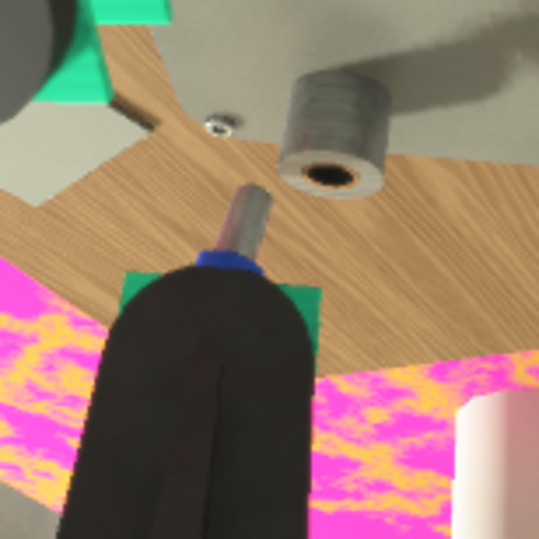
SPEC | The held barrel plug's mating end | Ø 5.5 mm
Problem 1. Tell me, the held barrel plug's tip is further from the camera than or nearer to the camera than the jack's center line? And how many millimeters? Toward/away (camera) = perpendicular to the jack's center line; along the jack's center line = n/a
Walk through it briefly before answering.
Tip at (255, 191), jack at (330, 175)
Gap along the axis ≈ 2.7 mm
Pushed straight in, it lands at (259, 173)
Its miss has a component of 8.8 px further from the camera
Scale that way ≈ 3.22 px/mm
Offset = 8.8 / 3.22 = 2.7 mm
So: 2.7 mm further
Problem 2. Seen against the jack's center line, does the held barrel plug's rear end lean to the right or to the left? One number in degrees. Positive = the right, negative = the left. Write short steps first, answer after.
Tip at (255, 191)
10 mm back along its center line: (233, 259)
If it were straight, that would be at (242, 263)
The difference has a component of 9.3 px to the left
At about 7.94 px/mm, that's 9.3 / 7.94 = 1.2 mm
Its rear end leans asin(1.2 / 10) = 7° that way, so its tip points to the right
So: -7
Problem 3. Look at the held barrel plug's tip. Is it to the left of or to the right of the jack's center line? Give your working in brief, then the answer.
Tip at (255, 191), jack at (330, 175)
Gap along the axis ≈ 2.7 mm
Pushed straight in, it lands at (259, 173)
Its miss has a component of 70.5 px to the left
Scale that way ≈ 7.58 px/mm
Offset = 70.5 / 7.58 = 9.3 mm
So: left
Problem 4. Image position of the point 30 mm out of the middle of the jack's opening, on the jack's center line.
(297, 410)
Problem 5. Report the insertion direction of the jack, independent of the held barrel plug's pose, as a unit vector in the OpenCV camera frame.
[0.13, -0.86, 0.50]
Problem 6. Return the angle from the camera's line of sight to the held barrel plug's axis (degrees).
63
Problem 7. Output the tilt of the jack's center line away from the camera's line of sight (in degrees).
65
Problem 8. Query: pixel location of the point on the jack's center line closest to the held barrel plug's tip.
(327, 194)
